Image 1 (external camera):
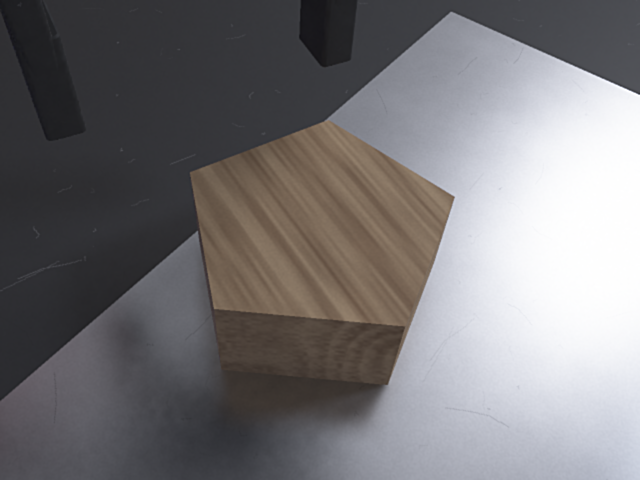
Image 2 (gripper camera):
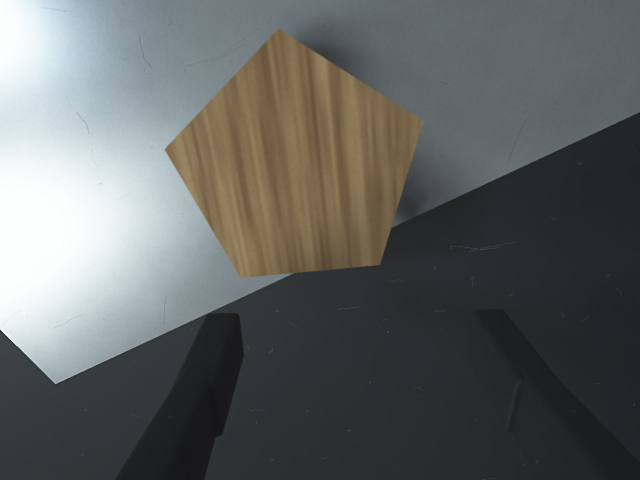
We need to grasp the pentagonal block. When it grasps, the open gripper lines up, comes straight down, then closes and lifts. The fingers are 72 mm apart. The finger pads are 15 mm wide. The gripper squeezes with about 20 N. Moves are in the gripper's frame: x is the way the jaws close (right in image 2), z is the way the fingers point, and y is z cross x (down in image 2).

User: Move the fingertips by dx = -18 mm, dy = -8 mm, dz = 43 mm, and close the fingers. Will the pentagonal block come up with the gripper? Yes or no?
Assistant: Yes
